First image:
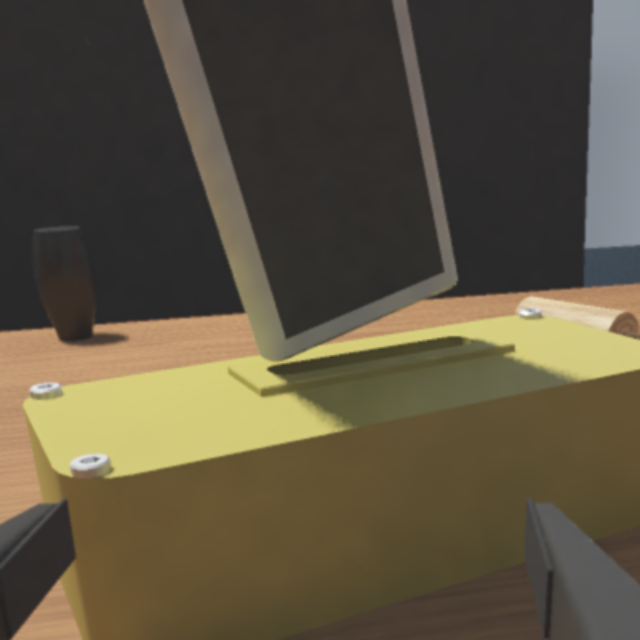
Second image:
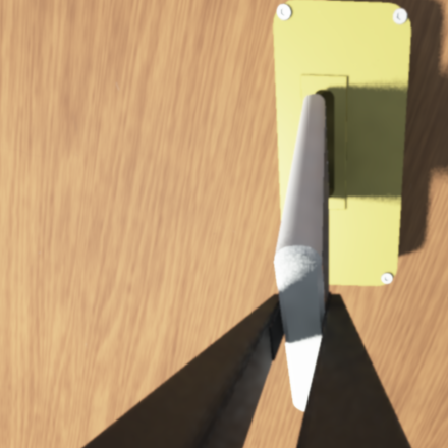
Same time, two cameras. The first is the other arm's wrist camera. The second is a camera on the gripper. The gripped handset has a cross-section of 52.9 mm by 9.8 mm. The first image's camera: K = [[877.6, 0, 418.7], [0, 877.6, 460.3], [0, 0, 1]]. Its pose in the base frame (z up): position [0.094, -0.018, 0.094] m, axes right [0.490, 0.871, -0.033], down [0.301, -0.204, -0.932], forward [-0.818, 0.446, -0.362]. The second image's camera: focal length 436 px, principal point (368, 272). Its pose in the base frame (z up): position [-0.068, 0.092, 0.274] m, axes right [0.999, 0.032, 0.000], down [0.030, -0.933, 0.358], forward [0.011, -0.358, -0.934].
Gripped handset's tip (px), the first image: (363, 319)
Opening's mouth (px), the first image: (374, 354)
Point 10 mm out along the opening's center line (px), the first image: (372, 312)
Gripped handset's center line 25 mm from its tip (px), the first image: (337, 216)
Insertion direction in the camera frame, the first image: [0.03, 0.93, 0.36]
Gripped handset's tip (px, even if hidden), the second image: (317, 149)
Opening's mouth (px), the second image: (324, 145)
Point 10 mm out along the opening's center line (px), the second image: (322, 147)
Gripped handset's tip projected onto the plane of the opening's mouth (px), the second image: (318, 148)
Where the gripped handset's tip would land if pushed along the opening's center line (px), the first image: (365, 352)

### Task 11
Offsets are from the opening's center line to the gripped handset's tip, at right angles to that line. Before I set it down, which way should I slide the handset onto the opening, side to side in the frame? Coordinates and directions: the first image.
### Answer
Right

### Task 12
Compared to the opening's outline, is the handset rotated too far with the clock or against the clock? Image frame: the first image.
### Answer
against

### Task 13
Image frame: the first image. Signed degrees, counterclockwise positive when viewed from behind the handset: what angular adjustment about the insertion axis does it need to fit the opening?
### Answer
-1.8

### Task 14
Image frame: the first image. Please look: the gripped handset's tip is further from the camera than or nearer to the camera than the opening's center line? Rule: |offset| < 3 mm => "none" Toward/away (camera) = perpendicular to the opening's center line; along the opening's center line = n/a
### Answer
none

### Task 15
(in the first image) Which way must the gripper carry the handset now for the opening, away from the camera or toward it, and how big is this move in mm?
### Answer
Toward the camera, 2 mm.

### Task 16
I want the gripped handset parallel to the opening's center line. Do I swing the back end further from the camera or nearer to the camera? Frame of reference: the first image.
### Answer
Further

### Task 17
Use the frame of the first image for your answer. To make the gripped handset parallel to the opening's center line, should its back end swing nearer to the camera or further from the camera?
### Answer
Further

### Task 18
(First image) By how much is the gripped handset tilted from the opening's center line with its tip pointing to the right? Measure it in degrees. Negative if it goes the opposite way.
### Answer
10.2

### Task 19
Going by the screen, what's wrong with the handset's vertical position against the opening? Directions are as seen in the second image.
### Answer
It's low
